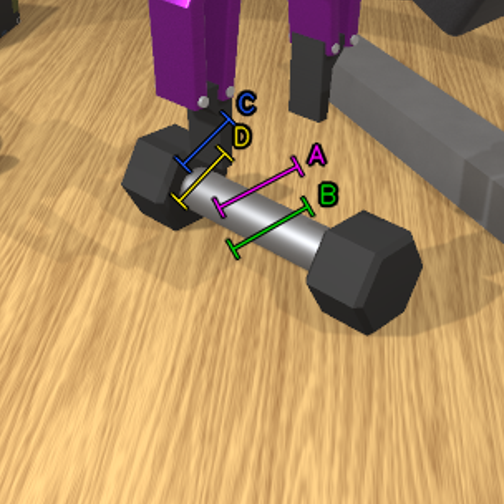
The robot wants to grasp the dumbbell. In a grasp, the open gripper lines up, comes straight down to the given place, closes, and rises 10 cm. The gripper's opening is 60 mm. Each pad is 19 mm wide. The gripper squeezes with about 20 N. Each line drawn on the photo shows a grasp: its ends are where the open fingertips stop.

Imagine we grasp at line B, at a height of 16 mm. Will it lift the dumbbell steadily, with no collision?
Yes.
